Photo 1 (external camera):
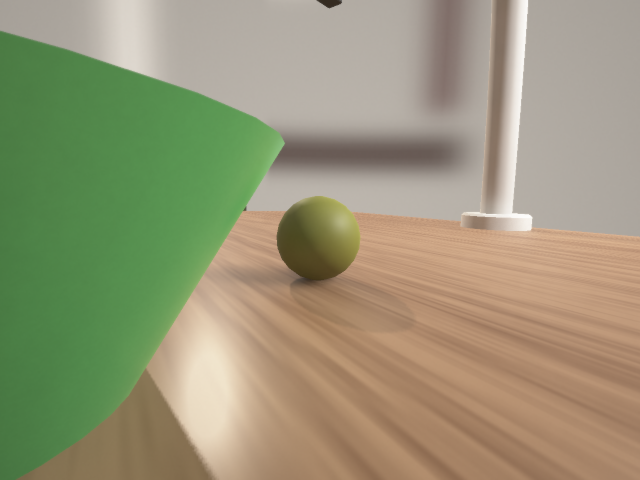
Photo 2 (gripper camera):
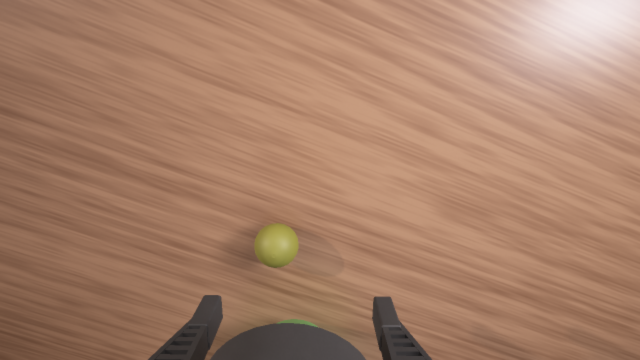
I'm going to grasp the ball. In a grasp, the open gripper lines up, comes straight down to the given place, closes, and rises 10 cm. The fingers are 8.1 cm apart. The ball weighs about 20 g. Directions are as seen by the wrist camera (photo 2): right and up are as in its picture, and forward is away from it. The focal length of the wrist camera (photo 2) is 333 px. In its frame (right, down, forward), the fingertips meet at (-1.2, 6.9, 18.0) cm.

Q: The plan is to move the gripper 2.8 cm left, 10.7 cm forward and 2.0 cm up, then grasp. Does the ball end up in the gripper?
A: No

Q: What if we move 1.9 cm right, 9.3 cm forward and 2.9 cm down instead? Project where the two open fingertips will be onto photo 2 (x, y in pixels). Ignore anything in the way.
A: (279, 298) and (378, 299)

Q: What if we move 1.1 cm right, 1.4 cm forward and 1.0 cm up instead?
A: (248, 279) and (387, 280)

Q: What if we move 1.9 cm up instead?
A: (222, 271) and (372, 272)

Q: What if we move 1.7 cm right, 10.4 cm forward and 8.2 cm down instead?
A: (278, 356) and (373, 357)
